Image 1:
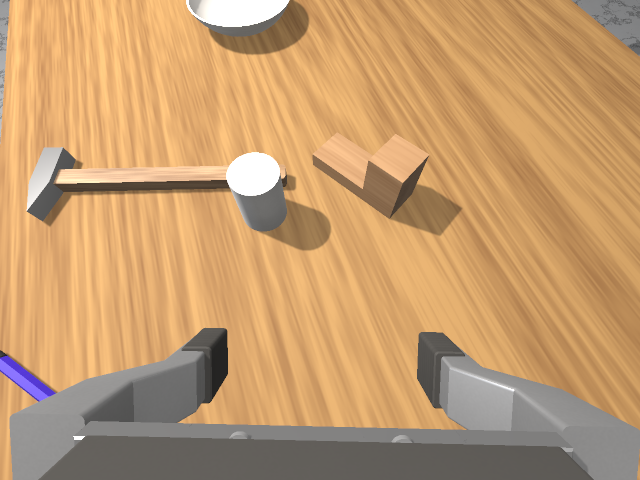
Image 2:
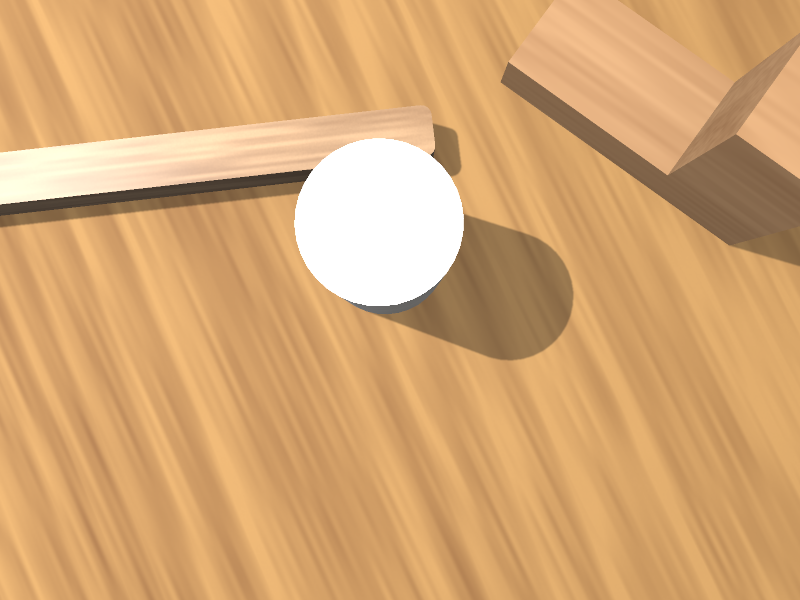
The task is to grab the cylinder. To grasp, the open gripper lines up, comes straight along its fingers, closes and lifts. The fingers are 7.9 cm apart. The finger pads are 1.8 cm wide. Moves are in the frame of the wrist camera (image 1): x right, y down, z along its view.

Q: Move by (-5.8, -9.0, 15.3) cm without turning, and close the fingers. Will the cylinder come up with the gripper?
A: Yes
